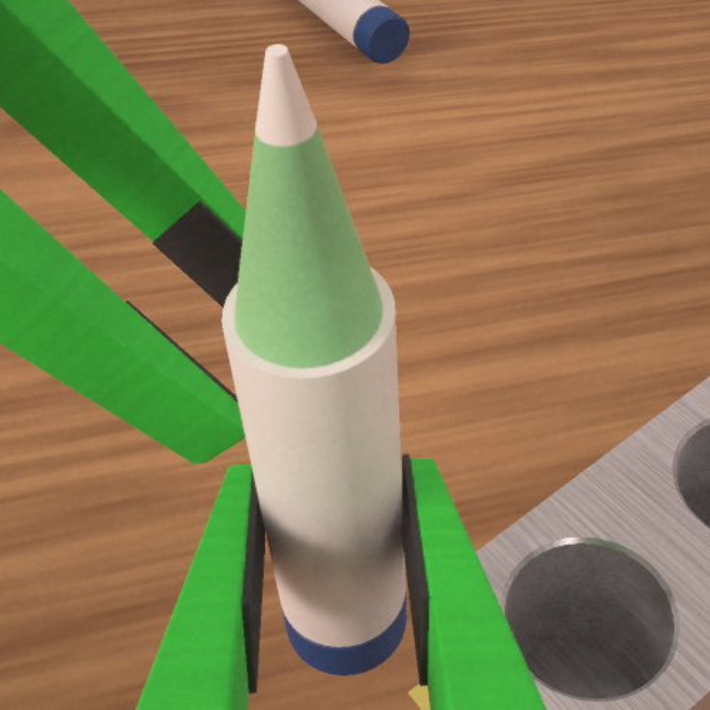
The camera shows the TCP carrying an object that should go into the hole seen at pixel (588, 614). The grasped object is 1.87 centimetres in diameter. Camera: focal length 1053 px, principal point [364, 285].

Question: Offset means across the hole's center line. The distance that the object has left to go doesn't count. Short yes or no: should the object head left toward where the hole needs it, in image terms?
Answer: No
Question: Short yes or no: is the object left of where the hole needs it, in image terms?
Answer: Yes
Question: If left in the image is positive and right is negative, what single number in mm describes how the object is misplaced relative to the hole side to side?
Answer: +37.2 mm
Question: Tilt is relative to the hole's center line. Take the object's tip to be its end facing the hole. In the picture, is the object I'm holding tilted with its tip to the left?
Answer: Yes
